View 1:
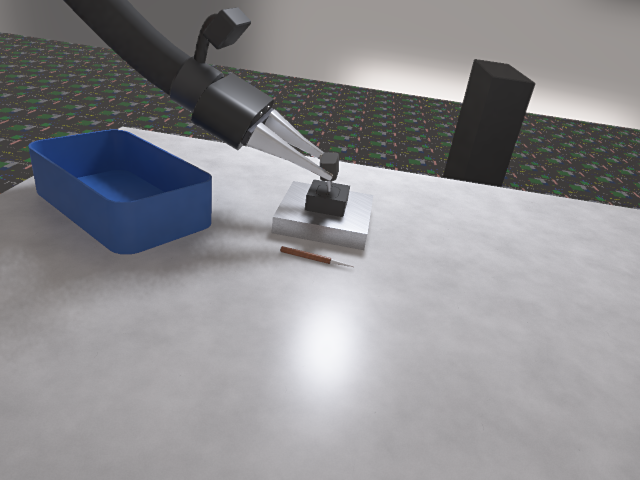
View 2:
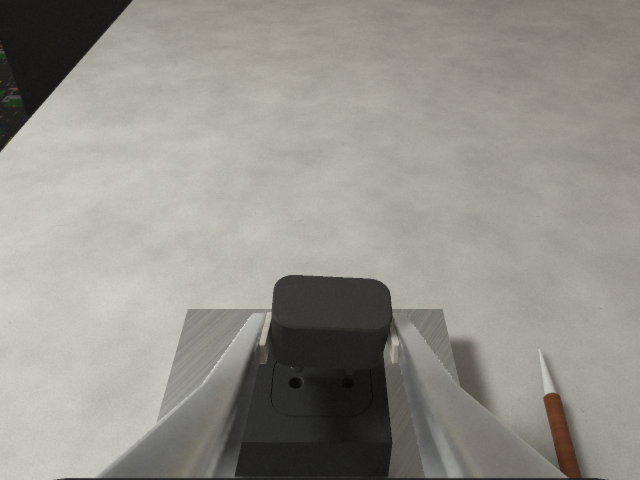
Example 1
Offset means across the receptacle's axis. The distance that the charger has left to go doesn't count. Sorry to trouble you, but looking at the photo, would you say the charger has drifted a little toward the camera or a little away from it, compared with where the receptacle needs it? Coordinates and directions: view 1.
toward

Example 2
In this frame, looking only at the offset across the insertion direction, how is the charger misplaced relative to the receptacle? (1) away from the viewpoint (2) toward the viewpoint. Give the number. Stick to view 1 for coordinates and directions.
2

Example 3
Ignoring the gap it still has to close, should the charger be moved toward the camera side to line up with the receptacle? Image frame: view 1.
No

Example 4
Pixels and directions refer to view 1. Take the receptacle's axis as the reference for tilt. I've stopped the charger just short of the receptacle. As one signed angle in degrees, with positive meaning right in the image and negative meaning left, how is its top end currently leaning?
-9°

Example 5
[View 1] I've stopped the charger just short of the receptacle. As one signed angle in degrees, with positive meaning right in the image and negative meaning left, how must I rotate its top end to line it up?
9°

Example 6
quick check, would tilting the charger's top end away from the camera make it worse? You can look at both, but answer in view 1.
no

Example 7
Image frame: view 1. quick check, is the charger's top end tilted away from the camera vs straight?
no

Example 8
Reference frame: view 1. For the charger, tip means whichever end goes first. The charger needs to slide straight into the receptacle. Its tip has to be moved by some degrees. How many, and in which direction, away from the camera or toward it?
3 degrees, toward the camera.

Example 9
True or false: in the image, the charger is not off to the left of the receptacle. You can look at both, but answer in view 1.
True
